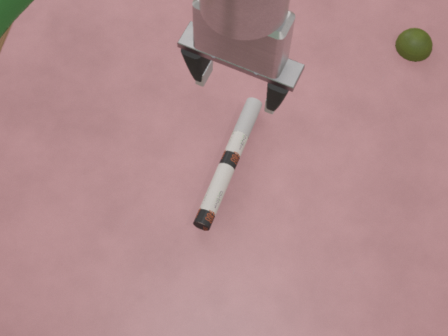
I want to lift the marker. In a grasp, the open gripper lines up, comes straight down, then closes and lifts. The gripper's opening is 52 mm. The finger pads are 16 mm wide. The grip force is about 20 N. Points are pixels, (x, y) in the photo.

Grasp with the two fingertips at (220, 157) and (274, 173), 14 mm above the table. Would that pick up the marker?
No.
